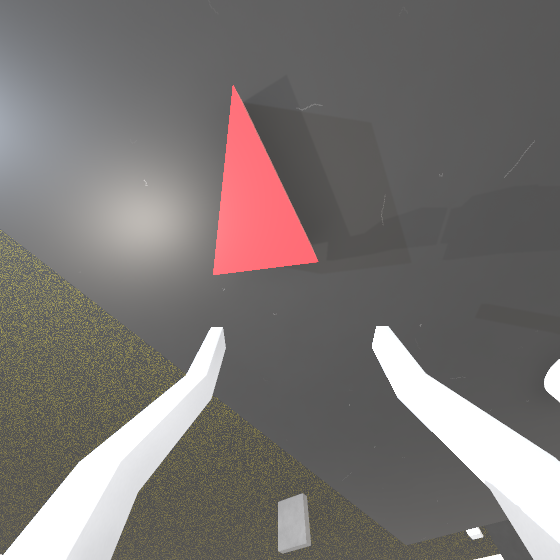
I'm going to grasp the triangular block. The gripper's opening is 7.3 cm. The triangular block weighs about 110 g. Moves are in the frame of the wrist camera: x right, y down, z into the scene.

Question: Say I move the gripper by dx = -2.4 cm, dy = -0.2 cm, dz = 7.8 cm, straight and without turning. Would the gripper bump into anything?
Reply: No

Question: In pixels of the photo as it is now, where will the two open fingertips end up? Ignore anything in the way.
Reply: [218, 311] and [306, 311]

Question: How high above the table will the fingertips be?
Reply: 1.6 cm
